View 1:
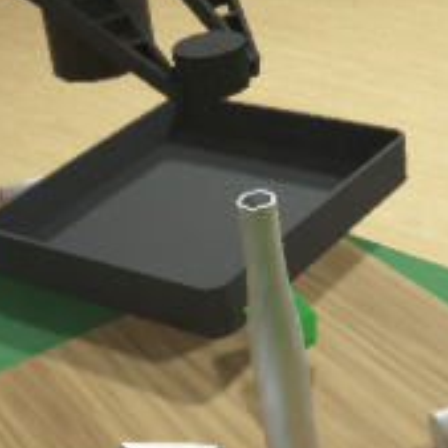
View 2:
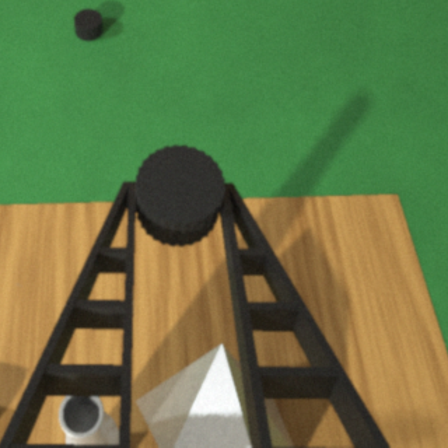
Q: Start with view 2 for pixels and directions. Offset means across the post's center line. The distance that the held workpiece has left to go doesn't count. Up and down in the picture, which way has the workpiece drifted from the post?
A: Up
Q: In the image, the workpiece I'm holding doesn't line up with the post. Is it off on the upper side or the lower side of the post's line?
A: upper
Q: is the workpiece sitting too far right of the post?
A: yes
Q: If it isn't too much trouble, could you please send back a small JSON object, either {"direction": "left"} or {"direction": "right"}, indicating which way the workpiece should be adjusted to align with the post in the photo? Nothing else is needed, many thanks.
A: {"direction": "left"}
